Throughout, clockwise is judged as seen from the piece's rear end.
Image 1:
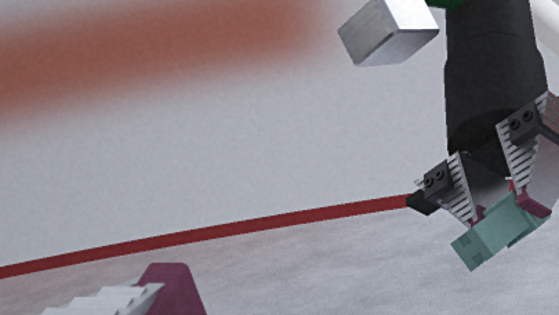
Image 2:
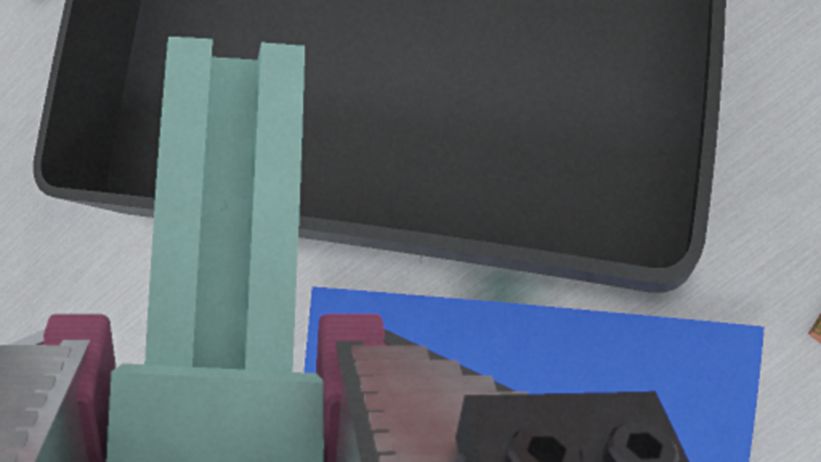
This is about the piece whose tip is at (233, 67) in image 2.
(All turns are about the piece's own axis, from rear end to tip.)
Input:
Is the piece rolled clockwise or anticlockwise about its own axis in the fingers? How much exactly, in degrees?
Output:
clockwise, 5 degrees
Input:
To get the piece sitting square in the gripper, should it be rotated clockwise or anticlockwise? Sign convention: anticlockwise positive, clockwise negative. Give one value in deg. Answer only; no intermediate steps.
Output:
5
